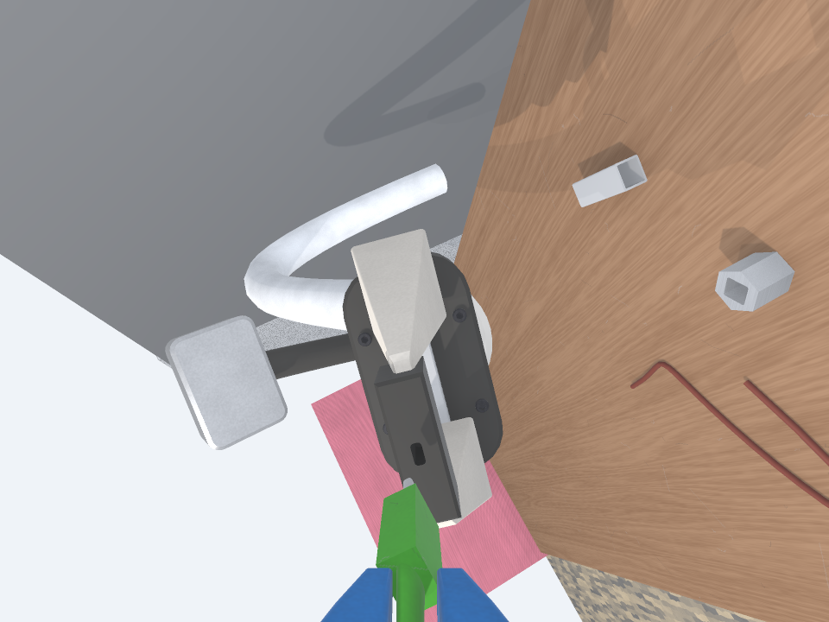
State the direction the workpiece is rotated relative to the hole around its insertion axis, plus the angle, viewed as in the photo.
counterclockwise, 12°
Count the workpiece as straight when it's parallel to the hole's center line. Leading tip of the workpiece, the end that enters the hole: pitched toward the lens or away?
Away
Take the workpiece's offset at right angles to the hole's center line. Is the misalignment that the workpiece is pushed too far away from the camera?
Yes
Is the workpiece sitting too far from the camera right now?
Yes
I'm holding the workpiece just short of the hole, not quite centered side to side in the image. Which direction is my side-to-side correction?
Rightward.
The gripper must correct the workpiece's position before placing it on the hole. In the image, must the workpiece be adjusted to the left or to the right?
To the right
